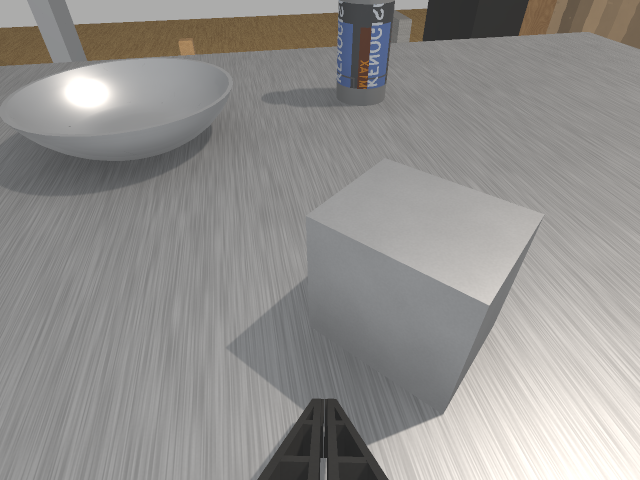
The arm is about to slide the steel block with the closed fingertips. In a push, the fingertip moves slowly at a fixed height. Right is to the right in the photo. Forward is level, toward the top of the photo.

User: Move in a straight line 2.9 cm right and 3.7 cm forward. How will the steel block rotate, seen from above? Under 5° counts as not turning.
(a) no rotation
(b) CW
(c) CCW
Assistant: a
